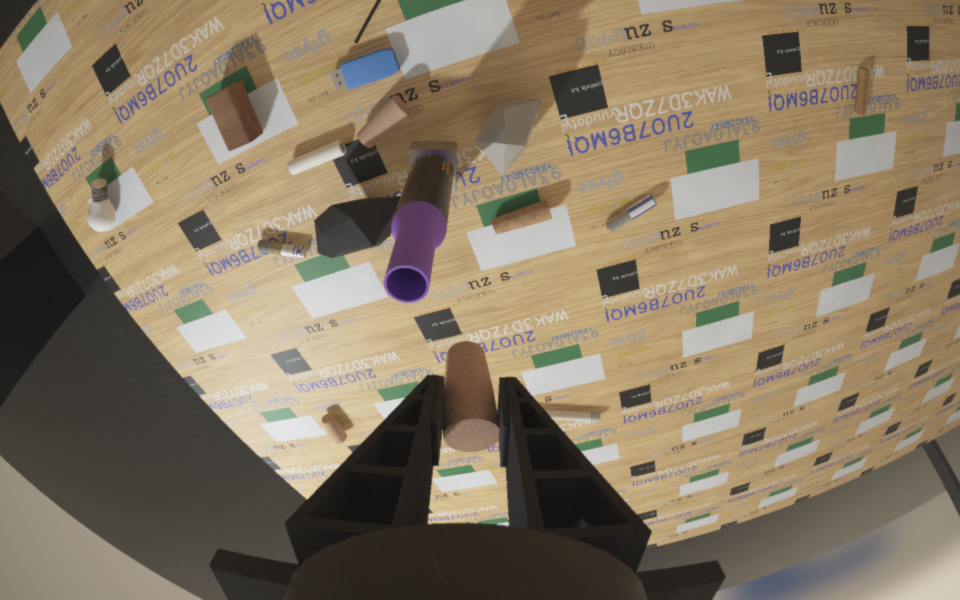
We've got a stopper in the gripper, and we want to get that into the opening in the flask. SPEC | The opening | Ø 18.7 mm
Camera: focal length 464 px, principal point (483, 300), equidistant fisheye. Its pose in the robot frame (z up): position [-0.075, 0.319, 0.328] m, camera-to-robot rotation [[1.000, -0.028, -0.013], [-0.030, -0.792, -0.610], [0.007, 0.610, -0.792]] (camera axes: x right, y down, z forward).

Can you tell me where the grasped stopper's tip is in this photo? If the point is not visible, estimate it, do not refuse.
(465, 355)

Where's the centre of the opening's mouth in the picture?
(406, 284)

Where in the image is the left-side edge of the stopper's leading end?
(446, 353)

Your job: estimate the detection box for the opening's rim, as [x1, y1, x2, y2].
[386, 267, 426, 300]

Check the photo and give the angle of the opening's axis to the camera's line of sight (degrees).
37°

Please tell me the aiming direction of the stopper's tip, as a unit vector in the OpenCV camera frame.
[-0.08, -0.61, 0.79]

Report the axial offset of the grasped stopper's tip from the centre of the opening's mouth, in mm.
43.0 mm

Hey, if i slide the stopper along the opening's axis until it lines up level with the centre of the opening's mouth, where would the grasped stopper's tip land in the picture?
(467, 289)

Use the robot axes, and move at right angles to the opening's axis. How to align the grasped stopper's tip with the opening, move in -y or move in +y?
+y

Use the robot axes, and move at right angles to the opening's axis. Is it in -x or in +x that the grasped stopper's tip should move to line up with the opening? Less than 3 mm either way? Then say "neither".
-x

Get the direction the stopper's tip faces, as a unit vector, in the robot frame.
[-0.07, 0.00, -1.00]

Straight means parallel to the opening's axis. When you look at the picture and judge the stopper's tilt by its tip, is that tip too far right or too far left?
The tip is too far left.

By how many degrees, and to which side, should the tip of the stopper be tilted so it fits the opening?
4° to the right

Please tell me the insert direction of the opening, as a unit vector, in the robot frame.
[0.00, 0.00, -1.00]

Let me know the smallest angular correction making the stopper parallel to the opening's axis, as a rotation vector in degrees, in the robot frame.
[0, -4, 0]
